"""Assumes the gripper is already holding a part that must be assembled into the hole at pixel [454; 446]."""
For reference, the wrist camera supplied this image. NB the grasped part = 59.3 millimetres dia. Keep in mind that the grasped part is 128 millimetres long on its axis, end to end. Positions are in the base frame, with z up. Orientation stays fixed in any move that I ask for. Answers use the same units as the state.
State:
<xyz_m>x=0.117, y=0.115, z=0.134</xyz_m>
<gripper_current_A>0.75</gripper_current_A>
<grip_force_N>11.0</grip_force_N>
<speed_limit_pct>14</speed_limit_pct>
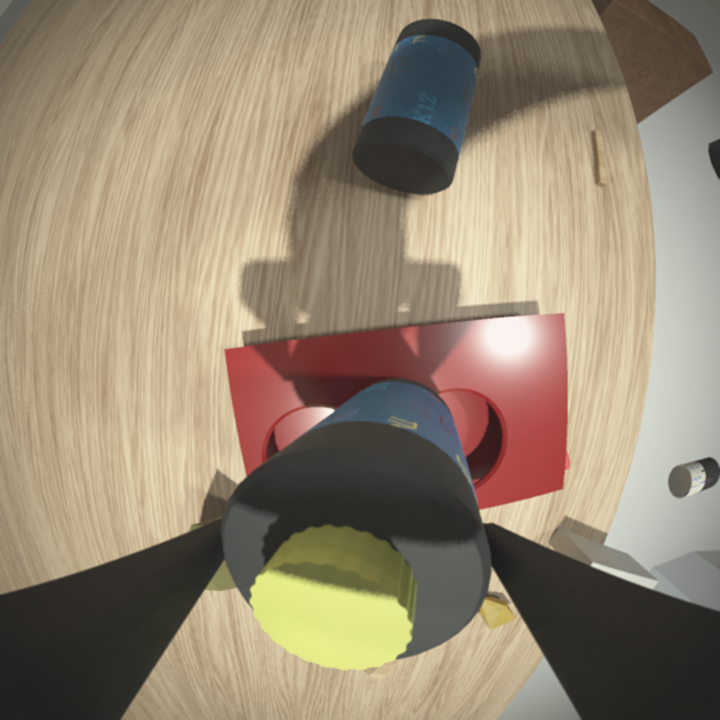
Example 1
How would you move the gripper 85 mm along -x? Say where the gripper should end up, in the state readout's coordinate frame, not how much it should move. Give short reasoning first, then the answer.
Now at x=0.117, y=0.115, z=0.134
Move by x=-0.085, y=0.000, z=0.000
x: 0.117 - 0.085 = 0.032
y: 0.115 + 0.000 = 0.115
z: 0.134 + 0.000 = 0.134
Final answer: x=0.032, y=0.115, z=0.134
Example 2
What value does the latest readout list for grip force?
11.0 N
